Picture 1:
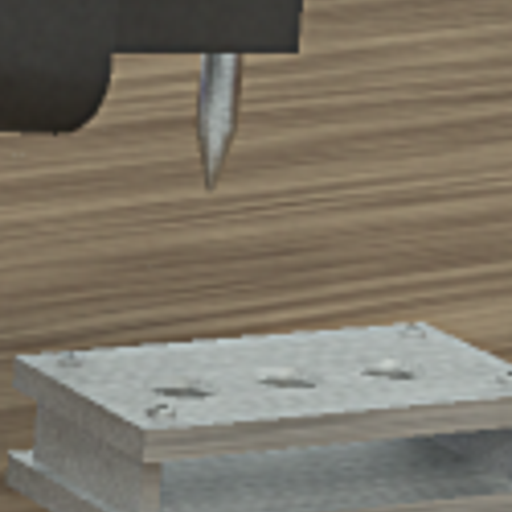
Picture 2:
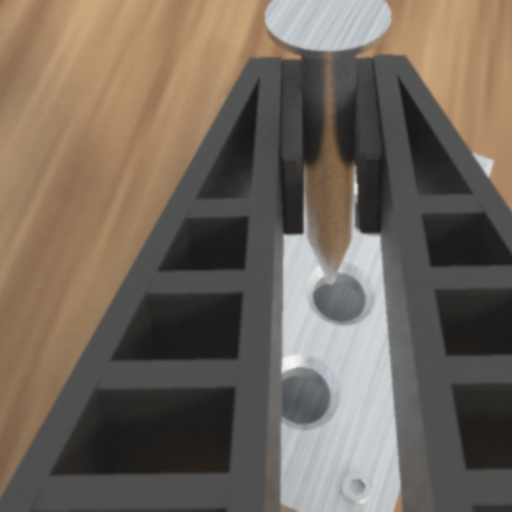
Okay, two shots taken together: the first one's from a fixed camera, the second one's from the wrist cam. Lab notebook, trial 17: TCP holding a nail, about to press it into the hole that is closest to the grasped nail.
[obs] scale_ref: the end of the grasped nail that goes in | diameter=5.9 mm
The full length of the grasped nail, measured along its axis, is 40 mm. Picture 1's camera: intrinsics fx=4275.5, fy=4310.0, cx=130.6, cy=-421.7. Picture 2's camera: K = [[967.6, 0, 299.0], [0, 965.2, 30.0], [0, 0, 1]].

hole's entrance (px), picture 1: (181, 386)
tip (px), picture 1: (209, 192)
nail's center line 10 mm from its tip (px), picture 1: (216, 118)
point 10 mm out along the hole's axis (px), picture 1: (186, 314)
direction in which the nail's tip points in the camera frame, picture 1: [-0.10, 0.98, -0.18]
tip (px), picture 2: (330, 281)
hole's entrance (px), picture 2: (302, 391)
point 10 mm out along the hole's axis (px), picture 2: (311, 361)
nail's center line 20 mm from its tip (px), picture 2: (329, 161)
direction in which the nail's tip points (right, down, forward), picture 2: [0.02, 0.83, 0.56]
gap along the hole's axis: 26 mm
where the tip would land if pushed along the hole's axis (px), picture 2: (304, 371)
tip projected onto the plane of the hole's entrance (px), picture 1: (195, 383)
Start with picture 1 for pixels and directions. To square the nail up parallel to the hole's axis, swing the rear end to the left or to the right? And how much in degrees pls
1.5 deg left
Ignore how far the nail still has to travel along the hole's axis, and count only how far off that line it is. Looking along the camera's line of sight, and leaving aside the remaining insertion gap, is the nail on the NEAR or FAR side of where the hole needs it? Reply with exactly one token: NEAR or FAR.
FAR
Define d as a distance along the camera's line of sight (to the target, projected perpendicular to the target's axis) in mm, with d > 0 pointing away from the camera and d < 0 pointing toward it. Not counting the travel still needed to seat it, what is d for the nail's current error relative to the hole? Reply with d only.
2
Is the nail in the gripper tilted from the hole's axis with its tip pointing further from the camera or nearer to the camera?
nearer
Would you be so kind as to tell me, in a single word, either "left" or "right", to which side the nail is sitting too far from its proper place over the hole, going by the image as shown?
right
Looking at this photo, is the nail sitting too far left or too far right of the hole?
It's sitting too far right.
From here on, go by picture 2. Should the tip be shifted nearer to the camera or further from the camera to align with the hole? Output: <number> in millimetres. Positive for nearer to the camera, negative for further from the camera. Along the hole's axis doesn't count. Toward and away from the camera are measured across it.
3
